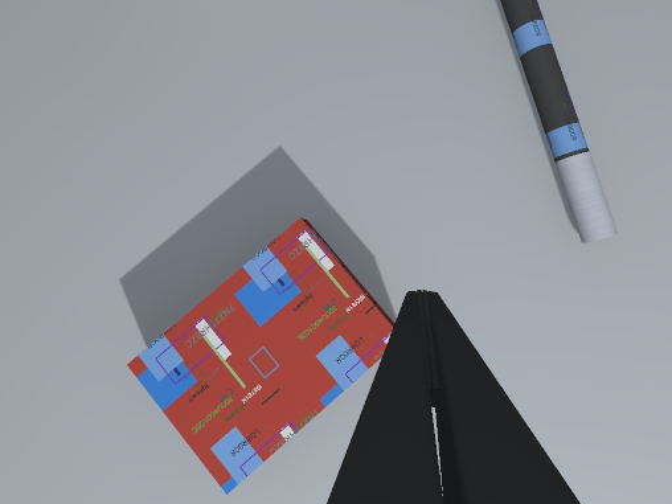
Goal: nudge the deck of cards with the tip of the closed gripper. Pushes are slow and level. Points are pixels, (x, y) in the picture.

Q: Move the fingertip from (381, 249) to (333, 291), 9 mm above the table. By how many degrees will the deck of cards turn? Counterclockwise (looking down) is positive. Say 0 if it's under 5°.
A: 0
